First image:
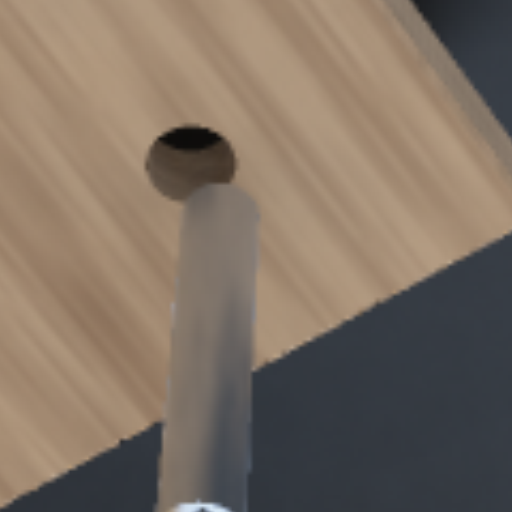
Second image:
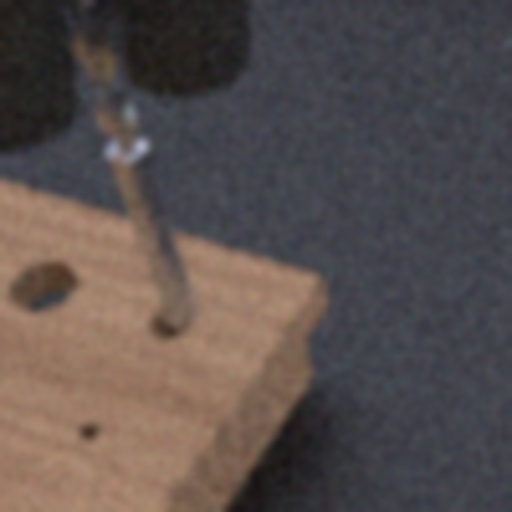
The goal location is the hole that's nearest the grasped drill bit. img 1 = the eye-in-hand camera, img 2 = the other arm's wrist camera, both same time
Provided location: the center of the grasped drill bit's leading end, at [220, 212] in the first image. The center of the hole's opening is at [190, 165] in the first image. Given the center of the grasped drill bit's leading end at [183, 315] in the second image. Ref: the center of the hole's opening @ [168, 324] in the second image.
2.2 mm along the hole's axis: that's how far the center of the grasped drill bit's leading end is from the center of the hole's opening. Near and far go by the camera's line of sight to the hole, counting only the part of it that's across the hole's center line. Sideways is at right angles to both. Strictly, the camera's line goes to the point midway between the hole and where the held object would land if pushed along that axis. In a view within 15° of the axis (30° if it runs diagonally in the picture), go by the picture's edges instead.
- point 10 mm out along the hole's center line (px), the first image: [191, 264]
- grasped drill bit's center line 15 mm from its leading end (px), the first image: [210, 369]
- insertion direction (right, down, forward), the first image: [0.10, -0.52, 0.85]
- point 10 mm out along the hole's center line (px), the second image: [152, 267]
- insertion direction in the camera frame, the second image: [0.02, 0.71, 0.70]
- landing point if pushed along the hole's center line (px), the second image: [186, 327]
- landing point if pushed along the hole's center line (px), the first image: [220, 191]

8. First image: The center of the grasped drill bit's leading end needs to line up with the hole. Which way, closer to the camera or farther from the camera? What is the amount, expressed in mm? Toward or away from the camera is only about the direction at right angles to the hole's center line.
1.7 mm closer

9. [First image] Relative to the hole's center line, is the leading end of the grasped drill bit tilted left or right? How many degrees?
3° right

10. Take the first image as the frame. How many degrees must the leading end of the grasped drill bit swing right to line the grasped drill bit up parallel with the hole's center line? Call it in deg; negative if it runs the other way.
-3

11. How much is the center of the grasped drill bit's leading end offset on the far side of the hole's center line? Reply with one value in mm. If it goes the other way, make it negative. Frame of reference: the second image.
-1.2

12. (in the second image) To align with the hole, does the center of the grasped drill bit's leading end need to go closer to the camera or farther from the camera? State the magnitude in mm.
1.2 mm farther
